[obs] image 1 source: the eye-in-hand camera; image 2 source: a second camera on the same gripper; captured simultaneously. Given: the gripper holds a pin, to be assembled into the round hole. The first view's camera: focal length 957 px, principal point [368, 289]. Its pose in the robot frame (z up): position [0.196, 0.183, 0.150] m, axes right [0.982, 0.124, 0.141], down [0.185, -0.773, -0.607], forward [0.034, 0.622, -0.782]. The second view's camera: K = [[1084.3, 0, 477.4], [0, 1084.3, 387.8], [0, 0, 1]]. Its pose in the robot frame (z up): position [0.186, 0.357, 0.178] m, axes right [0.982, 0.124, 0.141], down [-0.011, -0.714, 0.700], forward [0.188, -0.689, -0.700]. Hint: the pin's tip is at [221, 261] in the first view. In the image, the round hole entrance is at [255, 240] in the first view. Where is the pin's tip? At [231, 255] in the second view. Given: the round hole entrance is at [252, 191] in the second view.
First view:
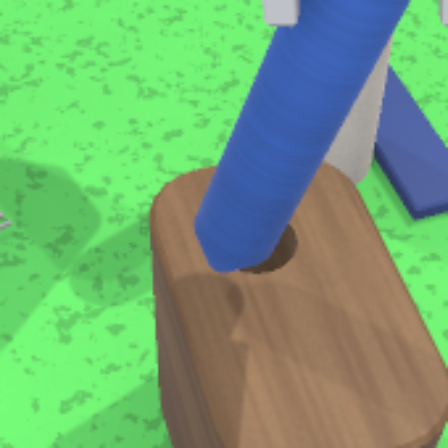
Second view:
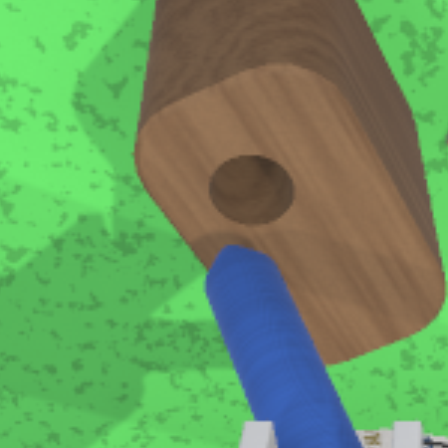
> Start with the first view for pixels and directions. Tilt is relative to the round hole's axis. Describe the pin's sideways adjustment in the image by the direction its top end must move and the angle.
Left, 15°
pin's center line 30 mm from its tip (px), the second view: [291, 395]
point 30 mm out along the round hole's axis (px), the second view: [251, 334]
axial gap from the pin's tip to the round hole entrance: 4.2 mm
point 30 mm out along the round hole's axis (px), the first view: [267, 69]
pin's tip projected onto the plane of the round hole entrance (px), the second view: [231, 237]
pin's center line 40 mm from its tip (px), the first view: [335, 27]
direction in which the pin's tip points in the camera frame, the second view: [-0.40, -0.66, 0.64]
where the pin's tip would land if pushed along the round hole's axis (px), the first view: [220, 281]
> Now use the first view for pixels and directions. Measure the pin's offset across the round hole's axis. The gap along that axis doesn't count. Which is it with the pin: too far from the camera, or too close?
Too close to the camera, 7.5 mm.
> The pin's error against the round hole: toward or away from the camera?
Toward
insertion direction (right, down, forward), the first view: [-0.14, 0.61, 0.78]
